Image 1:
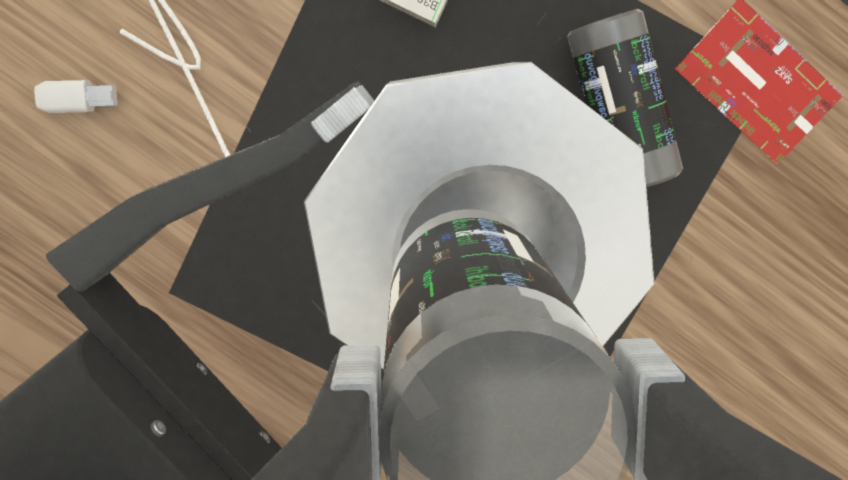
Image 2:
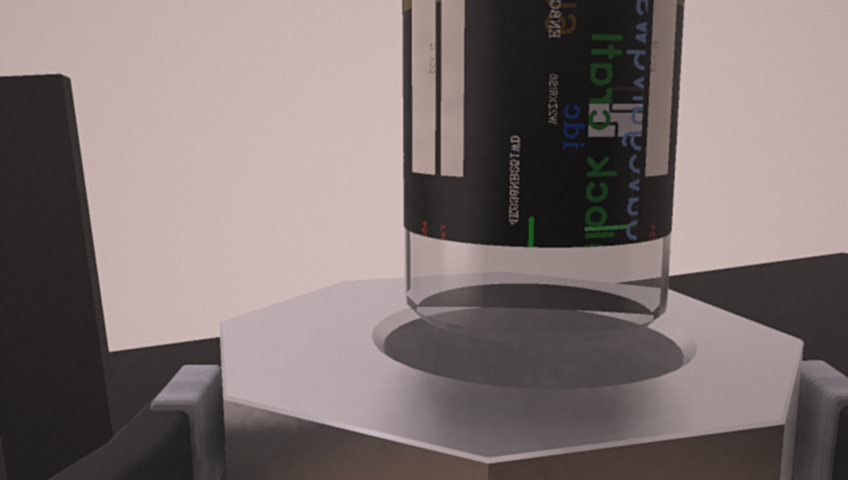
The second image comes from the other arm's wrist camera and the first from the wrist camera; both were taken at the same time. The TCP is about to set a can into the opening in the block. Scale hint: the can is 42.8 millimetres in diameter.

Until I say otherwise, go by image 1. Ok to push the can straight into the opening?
Not yet. Move the can 7.8 mm to the right. Then push it straight in.
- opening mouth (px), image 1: (489, 261)
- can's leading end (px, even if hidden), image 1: (467, 282)
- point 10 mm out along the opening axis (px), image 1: (492, 270)
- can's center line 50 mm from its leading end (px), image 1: (483, 345)
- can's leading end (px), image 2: (532, 308)
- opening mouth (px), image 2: (530, 332)
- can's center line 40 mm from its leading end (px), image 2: (538, 62)
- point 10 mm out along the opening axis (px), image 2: (531, 277)
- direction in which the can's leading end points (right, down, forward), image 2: [0.00, 0.98, 0.17]
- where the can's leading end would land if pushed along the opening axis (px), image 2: (531, 346)
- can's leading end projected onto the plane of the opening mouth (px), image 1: (465, 275)
